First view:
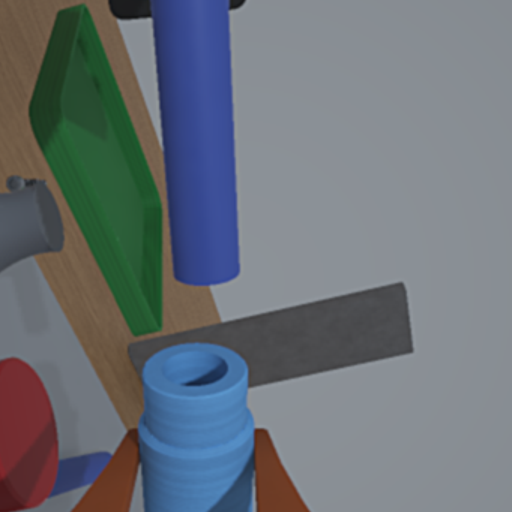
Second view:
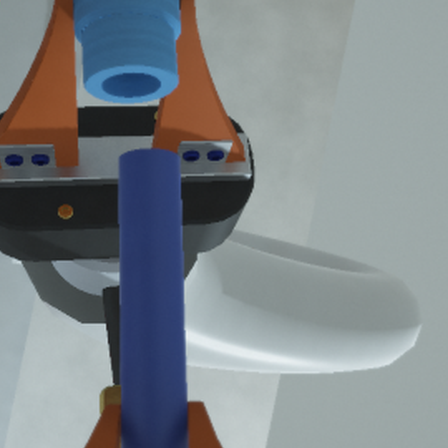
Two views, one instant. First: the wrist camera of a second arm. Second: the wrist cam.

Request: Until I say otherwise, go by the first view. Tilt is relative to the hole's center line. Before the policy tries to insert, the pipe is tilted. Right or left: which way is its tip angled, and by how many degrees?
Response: Right, 2 degrees

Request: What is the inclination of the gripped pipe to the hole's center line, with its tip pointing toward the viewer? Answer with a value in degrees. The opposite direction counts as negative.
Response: 1

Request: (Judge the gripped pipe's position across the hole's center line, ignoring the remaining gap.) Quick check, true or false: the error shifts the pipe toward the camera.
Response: False

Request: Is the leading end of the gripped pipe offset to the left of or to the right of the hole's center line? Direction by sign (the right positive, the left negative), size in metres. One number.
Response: 0.0027

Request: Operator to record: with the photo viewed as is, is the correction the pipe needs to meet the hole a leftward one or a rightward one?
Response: Leftward
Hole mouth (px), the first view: (195, 368)
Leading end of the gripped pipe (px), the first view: (206, 272)
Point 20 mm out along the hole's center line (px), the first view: (192, 278)
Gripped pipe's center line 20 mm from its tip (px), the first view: (200, 173)
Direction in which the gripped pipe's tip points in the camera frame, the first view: [0.04, 0.92, 0.40]
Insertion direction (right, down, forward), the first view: [0.00, 0.91, 0.42]
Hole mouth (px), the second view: (131, 85)
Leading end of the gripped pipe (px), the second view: (149, 159)
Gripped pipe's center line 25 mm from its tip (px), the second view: (151, 273)
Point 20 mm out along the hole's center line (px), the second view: (136, 170)
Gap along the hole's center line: 0.0191 m
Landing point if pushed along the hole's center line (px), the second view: (143, 76)
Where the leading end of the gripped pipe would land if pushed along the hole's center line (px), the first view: (208, 356)

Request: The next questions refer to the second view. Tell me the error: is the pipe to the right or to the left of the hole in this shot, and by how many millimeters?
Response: To the right, 2.9 millimeters
